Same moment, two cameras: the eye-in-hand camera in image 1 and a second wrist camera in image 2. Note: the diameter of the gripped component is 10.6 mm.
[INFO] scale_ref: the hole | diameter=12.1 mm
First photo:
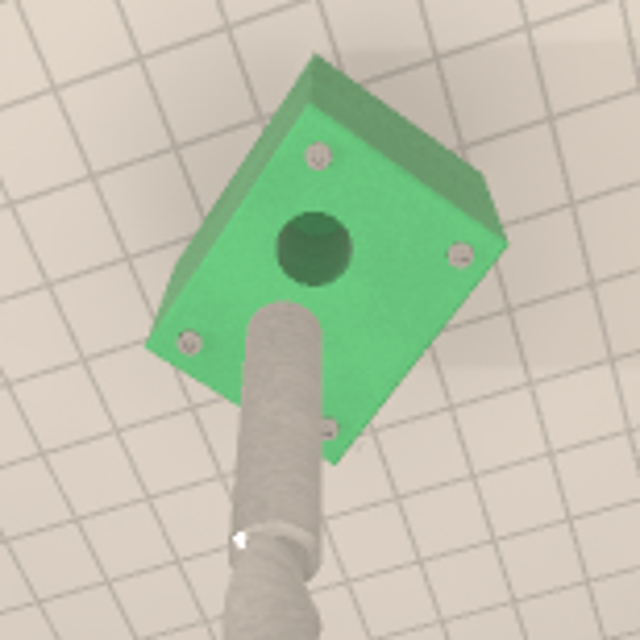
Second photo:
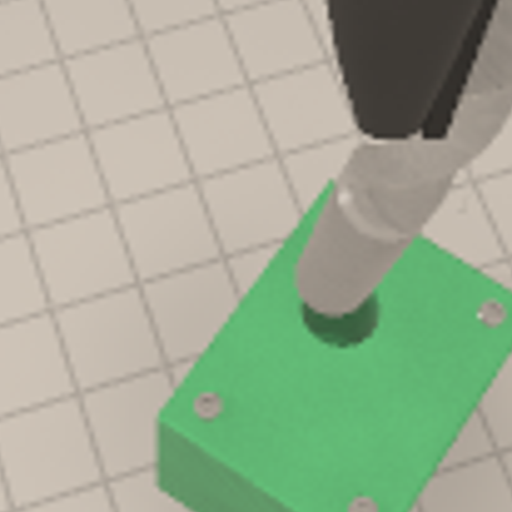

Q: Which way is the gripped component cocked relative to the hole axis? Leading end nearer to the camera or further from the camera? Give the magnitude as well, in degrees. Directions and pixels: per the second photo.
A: Further, 10 degrees

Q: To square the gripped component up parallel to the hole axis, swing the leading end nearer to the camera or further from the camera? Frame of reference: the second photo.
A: Nearer

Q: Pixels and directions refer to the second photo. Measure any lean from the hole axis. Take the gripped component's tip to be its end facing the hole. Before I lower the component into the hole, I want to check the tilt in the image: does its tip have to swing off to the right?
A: Yes

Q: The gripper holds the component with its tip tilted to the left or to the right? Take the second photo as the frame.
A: The tip is tilted to the left.

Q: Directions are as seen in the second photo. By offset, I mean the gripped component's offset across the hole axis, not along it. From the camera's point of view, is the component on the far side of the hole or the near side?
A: The near side

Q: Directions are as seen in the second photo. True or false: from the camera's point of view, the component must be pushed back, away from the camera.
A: True
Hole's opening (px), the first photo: (314, 249)
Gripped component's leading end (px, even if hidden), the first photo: (284, 329)
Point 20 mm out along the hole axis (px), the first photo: (311, 293)
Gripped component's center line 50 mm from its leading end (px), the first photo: (274, 573)
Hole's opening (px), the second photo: (340, 309)
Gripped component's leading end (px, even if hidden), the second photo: (332, 278)
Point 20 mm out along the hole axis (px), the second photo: (355, 258)
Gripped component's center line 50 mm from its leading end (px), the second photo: (391, 185)
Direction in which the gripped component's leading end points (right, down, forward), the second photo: [-0.02, 0.24, 0.97]
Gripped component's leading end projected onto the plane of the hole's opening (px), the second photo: (316, 335)
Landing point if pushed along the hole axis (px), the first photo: (290, 275)
